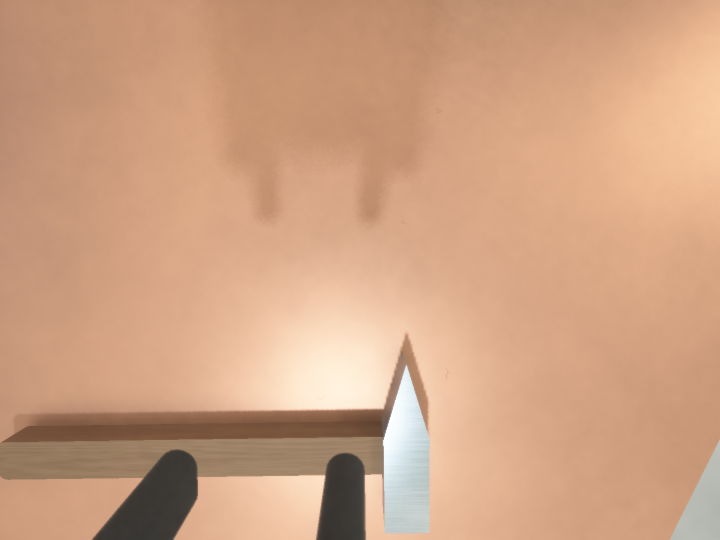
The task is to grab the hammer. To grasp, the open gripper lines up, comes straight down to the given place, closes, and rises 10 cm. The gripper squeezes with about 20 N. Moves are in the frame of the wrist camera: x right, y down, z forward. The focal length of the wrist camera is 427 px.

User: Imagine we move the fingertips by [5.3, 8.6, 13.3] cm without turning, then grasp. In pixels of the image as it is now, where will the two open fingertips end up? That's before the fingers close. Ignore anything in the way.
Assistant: [371, 513] and [432, 514]

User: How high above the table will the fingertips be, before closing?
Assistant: 1.3 cm

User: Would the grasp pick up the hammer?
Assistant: Yes.
